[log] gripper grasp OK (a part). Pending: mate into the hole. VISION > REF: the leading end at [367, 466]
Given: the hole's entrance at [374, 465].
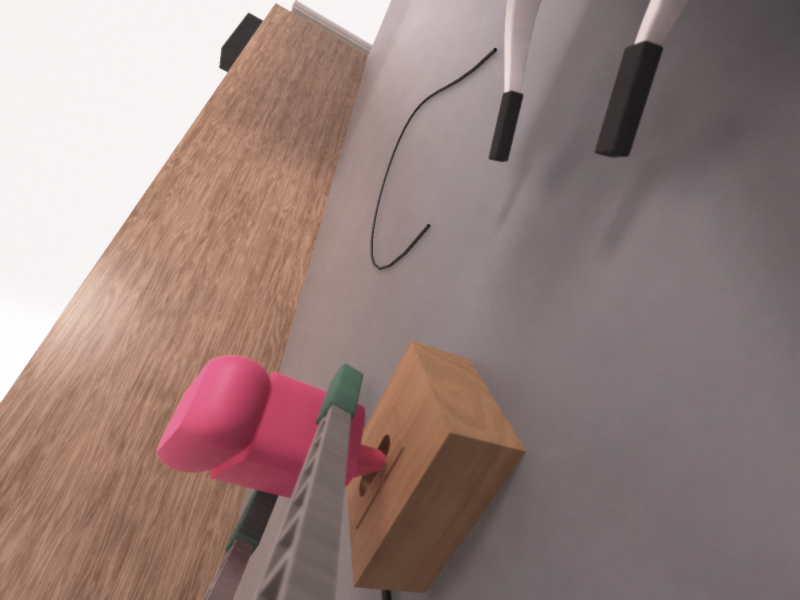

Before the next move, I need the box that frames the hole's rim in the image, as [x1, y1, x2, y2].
[359, 434, 390, 496]

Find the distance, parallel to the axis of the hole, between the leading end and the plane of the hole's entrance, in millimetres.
3.7 mm

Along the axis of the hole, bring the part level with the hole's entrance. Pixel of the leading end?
[376, 467]

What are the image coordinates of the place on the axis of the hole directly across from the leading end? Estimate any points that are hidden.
[365, 464]

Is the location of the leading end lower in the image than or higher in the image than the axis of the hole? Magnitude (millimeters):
0.5 mm lower

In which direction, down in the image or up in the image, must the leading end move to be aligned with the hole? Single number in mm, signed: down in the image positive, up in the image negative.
-0.5

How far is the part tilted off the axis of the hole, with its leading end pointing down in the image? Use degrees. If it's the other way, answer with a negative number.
5

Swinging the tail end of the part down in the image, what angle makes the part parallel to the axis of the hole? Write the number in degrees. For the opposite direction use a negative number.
5

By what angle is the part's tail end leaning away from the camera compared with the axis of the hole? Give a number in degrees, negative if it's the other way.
-8

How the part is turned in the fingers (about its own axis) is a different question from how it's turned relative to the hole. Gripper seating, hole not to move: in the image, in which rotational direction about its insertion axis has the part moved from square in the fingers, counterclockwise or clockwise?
Clockwise

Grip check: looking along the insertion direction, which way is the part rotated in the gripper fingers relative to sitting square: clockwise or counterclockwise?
Clockwise

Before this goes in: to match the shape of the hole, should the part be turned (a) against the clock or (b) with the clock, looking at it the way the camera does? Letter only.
a

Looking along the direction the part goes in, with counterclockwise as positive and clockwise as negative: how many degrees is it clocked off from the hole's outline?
-31°

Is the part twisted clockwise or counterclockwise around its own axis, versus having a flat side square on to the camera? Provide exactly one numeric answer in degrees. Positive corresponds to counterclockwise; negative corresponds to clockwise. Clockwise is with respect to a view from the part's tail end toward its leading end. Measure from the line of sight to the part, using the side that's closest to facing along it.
17

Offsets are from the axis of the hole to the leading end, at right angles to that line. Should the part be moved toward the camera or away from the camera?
away from the camera

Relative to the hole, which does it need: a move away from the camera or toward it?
away
